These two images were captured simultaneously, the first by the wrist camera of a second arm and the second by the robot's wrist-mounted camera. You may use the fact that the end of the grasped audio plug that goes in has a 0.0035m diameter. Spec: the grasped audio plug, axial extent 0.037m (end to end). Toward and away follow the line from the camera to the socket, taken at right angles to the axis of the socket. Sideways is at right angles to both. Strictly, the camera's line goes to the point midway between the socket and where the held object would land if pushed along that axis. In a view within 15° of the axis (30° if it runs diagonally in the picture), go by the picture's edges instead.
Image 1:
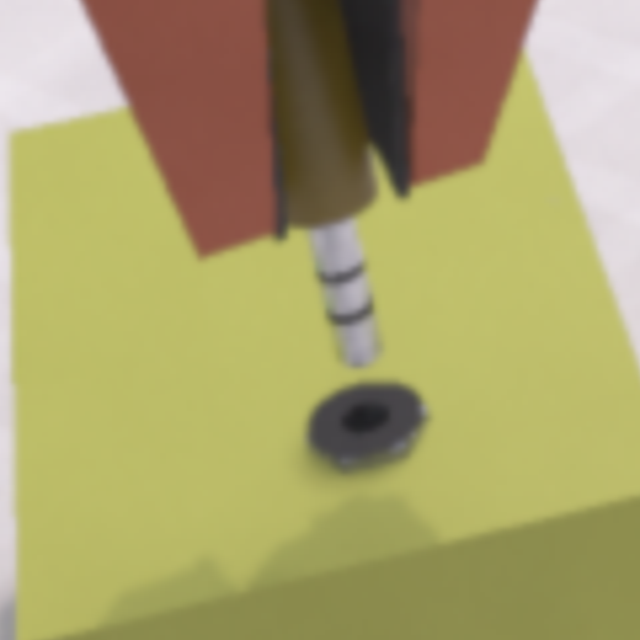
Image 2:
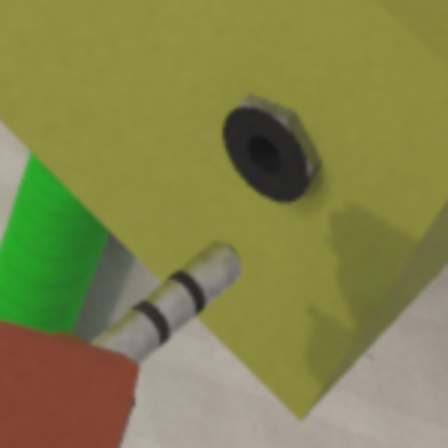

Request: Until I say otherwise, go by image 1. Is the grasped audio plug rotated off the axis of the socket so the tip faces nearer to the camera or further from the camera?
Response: nearer

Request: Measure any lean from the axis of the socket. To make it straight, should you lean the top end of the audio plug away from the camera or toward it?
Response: toward

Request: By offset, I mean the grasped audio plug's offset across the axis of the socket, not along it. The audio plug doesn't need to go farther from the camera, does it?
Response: Yes, it does.

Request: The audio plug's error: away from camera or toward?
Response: Toward the camera.

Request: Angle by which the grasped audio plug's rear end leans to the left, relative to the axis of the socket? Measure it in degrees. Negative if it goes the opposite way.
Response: 0

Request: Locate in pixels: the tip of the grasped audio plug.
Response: (361, 357)

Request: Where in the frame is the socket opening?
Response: (365, 418)

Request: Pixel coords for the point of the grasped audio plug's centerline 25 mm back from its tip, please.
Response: (291, 62)

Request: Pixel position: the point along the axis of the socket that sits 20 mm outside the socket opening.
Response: (315, 202)

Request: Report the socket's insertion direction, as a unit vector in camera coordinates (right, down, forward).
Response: [0.10, 0.84, 0.53]

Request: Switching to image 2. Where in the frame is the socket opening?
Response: (264, 154)

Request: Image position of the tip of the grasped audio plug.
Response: (229, 256)

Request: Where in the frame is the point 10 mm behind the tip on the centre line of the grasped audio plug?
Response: (128, 342)

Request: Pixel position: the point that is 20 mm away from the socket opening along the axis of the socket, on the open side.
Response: (74, 317)

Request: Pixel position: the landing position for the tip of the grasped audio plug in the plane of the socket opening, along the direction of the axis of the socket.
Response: (306, 186)

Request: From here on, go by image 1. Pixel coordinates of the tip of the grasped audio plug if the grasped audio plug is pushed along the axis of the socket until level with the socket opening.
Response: (382, 451)

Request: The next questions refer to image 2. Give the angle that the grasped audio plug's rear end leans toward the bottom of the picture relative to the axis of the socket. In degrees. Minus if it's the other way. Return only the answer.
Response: -1
